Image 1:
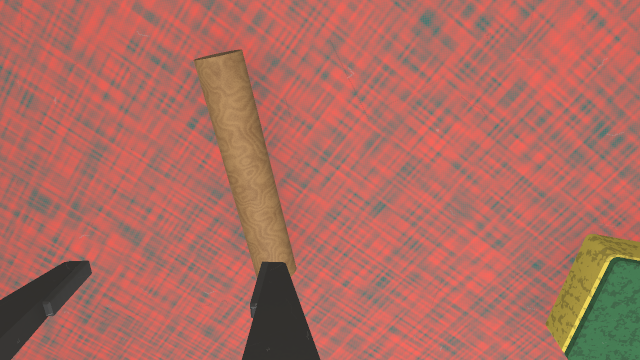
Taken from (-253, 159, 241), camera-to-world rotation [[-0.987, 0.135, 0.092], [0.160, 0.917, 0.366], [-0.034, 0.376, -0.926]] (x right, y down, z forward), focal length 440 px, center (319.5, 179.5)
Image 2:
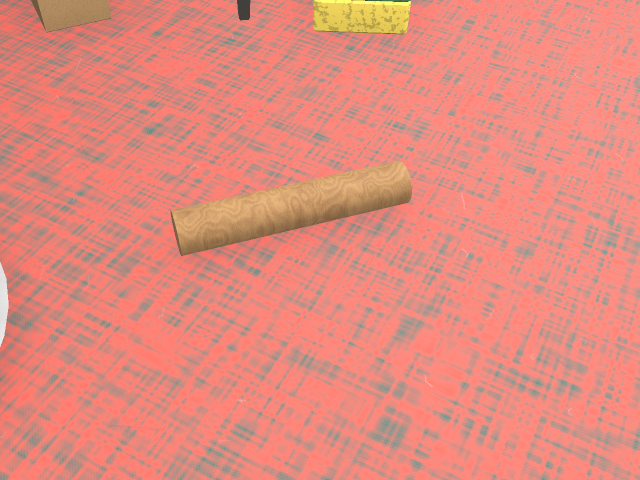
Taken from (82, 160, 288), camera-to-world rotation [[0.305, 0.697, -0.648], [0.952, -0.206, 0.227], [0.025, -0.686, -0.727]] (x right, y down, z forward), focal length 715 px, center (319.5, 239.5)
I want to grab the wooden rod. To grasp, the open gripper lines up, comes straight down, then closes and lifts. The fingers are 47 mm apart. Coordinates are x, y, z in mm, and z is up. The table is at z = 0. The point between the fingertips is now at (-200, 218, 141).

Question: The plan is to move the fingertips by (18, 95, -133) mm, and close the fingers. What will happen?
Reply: The fingers miss it, and close on air.
